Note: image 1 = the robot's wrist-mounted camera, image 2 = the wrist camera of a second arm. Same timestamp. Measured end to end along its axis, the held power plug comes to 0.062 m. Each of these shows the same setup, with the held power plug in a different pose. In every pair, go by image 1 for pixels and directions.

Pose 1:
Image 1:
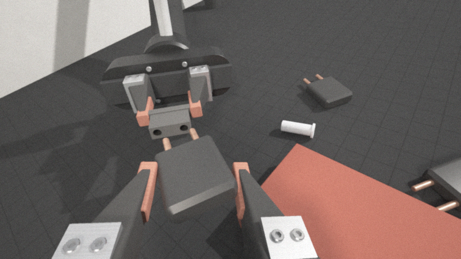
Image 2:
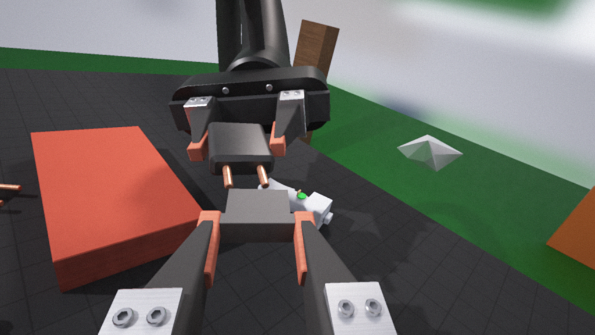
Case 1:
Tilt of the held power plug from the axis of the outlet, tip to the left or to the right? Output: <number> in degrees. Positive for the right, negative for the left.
-10
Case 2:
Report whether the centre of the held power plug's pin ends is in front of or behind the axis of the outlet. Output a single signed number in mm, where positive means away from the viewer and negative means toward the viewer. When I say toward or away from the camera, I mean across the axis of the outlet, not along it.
-1
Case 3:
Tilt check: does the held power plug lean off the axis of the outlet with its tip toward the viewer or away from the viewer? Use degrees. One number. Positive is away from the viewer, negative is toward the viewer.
+2
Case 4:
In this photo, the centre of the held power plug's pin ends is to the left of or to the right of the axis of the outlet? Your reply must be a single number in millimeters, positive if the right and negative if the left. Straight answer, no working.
+6
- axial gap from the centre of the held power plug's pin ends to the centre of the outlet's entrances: 8 mm

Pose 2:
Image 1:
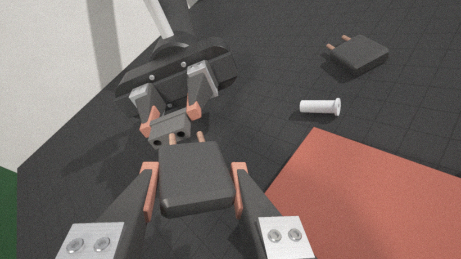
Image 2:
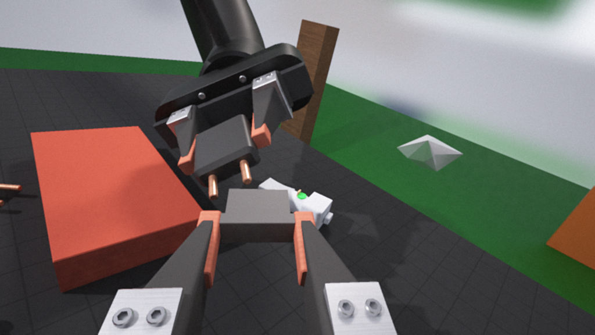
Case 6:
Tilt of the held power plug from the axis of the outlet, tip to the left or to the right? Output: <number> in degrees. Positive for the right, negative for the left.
-8
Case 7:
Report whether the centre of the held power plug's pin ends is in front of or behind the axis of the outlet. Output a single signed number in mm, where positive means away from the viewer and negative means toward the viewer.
-9
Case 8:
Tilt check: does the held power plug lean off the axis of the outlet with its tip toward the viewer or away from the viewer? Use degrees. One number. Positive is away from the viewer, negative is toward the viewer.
+5
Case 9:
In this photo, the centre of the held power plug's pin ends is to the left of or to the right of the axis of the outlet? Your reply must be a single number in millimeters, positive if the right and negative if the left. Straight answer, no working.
+11
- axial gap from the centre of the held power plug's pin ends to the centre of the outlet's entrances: 4 mm

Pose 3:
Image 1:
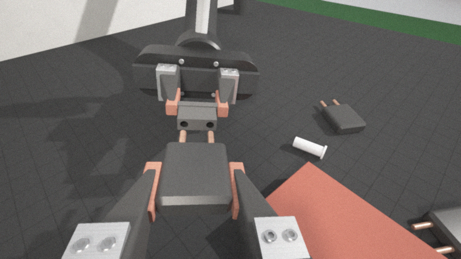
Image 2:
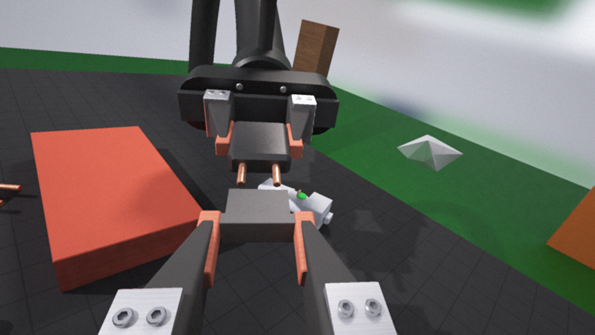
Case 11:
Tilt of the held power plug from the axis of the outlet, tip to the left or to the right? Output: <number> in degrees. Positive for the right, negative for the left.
0
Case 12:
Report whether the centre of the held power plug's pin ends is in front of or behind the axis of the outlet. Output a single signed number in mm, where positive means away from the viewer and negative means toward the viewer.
0
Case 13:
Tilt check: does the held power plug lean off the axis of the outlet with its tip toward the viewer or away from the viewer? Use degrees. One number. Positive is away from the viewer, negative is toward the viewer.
0
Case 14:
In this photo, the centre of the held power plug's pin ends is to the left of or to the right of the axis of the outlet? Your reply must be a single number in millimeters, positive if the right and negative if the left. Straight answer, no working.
0
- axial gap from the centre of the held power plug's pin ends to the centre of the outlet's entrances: 10 mm

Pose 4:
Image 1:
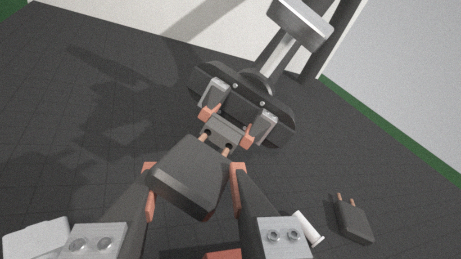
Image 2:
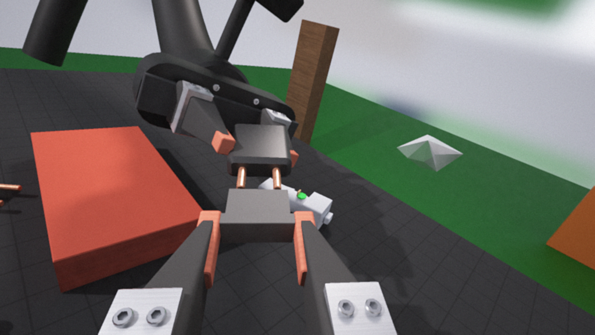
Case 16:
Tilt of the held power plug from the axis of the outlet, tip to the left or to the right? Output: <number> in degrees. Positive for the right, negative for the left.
0
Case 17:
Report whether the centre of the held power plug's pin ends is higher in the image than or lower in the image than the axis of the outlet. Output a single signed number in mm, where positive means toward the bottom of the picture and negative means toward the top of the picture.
0
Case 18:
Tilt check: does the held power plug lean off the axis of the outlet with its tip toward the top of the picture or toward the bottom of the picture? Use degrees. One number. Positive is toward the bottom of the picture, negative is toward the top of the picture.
0
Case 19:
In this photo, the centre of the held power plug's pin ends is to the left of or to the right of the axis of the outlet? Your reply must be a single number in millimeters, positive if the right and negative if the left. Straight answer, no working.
0
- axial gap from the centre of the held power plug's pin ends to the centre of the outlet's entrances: 6 mm
